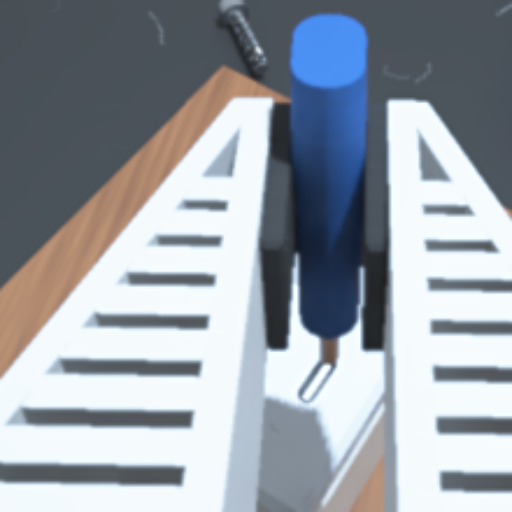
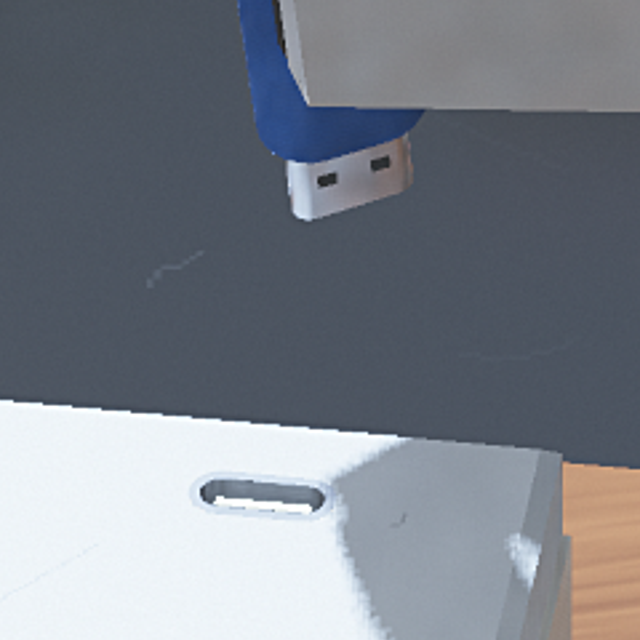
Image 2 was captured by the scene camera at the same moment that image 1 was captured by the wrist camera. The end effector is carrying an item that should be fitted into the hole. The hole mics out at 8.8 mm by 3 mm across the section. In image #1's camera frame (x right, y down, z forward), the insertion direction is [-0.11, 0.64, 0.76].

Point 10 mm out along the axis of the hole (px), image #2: (255, 383)
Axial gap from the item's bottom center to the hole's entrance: 0.0241 m
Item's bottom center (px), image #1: (329, 338)
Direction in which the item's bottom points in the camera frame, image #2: [0.10, 0.68, 0.72]
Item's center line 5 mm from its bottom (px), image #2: (345, 141)
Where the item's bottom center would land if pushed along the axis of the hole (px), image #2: (365, 474)
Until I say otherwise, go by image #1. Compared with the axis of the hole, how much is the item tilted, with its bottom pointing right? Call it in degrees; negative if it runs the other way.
+6
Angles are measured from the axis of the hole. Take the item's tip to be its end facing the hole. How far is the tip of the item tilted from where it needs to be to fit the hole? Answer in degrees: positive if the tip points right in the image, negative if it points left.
+6°
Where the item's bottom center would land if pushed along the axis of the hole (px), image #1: (313, 425)
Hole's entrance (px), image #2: (262, 496)
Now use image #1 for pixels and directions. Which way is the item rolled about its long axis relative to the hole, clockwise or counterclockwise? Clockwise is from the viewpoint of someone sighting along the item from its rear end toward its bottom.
Counterclockwise
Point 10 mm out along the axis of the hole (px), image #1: (323, 343)
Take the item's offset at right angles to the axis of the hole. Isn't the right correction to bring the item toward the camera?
No
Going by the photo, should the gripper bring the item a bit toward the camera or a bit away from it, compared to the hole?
A bit away from the camera, 7.3 mm.
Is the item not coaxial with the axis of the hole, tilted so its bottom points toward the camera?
Yes
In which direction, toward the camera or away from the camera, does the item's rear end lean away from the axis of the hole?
Away
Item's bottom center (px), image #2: (352, 195)
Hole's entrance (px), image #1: (317, 378)
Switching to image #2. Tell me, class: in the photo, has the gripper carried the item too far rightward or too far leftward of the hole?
It has carried it too far rightward.
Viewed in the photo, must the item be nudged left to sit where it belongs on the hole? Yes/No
Yes
